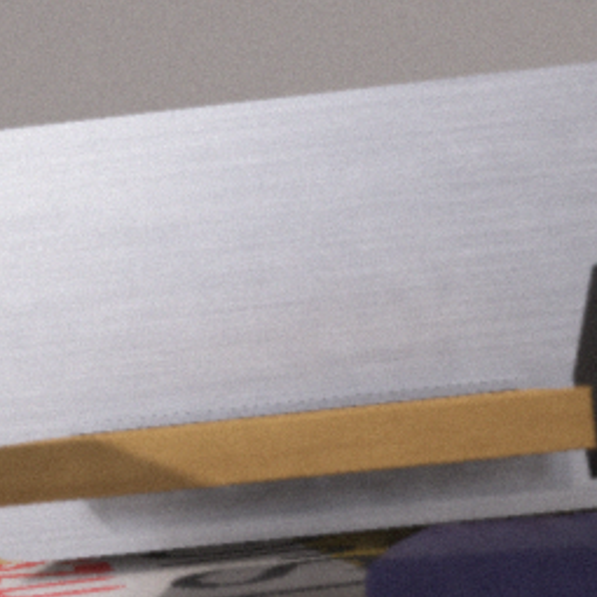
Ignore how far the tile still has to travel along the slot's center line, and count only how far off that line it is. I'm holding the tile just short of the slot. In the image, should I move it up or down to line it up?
down
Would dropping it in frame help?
Yes
